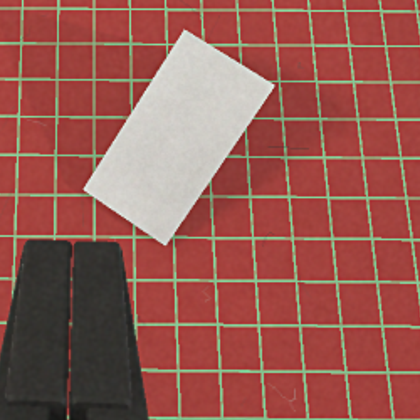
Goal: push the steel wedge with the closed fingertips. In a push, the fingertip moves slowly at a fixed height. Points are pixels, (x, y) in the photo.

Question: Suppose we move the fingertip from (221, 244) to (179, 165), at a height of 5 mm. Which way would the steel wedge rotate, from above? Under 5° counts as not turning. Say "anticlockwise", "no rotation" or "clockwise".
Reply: clockwise
